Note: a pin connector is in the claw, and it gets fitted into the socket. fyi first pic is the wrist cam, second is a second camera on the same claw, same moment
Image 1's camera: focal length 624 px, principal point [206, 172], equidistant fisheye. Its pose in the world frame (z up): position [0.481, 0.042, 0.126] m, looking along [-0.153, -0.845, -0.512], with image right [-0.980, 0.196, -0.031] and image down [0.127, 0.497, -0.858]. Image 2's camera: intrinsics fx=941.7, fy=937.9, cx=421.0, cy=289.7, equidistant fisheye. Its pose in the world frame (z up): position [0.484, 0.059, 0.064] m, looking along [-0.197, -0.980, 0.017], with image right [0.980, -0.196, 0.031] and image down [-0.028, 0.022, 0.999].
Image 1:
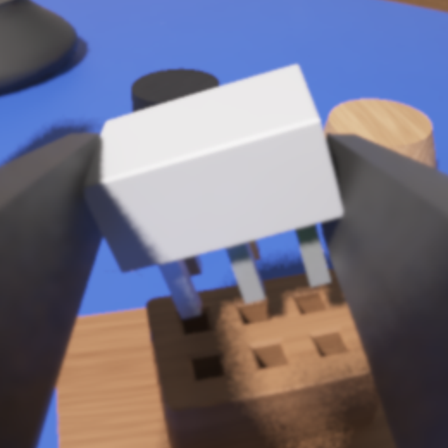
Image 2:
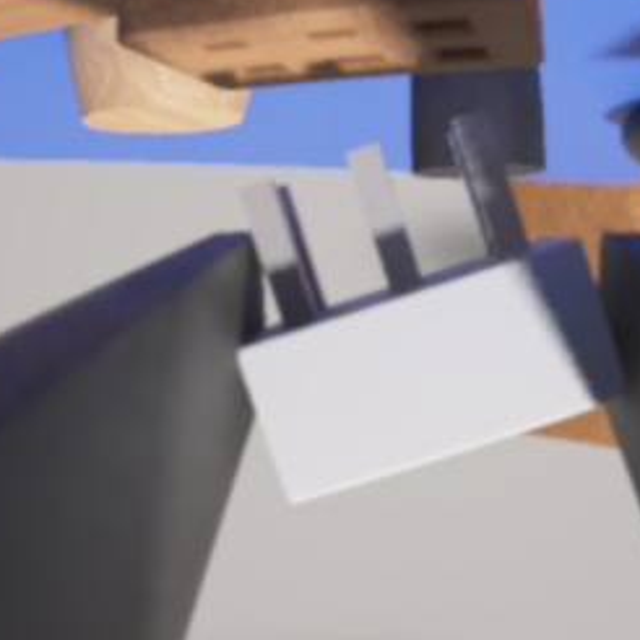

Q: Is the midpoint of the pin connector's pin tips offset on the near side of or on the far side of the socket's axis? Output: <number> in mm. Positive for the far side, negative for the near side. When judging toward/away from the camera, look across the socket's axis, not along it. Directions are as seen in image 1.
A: +4

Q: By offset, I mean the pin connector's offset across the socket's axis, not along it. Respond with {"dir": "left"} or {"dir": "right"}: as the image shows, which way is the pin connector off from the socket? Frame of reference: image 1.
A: {"dir": "left"}

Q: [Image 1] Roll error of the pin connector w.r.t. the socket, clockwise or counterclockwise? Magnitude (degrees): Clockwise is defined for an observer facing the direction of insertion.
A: Clockwise, 11.5°

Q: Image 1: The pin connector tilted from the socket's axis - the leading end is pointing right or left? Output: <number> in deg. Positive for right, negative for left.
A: +16.4

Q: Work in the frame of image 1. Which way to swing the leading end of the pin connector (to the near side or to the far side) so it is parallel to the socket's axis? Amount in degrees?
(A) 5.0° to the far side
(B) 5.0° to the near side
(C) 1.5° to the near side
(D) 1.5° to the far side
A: D

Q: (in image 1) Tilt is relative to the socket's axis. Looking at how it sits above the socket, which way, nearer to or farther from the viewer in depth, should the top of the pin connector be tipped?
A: Toward the viewer
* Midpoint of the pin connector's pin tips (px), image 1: [253, 274]
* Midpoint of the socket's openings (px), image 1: [262, 331]
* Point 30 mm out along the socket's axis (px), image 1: [266, 203]
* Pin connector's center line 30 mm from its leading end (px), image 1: [203, 136]
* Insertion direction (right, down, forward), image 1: [0.03, 0.86, 0.51]
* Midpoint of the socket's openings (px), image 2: [345, 51]
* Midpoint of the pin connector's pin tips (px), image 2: [364, 154]
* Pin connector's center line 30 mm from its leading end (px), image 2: [446, 402]
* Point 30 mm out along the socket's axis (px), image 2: [352, 322]
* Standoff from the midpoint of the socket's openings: 11 mm
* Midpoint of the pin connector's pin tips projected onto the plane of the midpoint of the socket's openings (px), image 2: [362, 59]
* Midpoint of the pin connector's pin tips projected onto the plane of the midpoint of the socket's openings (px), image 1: [252, 317]

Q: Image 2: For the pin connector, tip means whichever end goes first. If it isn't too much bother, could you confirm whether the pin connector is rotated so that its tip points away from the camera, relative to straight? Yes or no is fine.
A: No

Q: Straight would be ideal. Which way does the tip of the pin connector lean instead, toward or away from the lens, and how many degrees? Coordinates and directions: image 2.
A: Toward the lens, 1.8°
